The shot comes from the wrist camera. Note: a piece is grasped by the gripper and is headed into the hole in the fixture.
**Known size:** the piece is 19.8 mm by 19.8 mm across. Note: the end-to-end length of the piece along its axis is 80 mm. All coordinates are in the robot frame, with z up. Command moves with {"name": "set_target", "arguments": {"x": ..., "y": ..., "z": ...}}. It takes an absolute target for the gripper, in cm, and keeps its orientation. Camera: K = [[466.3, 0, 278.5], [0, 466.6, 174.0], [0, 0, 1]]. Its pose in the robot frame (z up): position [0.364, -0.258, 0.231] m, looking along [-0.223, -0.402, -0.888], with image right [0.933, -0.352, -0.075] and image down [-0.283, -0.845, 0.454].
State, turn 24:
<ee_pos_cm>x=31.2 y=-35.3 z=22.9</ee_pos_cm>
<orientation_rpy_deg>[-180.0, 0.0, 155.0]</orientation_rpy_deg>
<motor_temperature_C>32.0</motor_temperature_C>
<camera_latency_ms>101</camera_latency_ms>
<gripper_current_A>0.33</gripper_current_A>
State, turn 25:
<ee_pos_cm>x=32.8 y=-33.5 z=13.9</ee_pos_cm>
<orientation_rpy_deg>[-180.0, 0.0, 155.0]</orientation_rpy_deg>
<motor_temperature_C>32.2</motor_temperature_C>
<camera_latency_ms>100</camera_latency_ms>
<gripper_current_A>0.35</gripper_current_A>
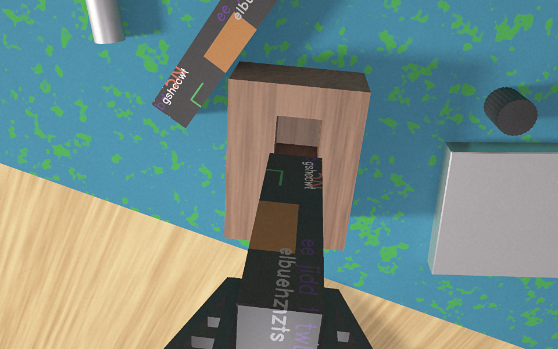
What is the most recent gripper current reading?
0.35 A
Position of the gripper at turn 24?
x=31.2 y=-35.3 z=22.9
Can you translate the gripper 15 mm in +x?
{"name": "set_target", "arguments": {"x": 34.3, "y": -33.5, "z": 13.9}}
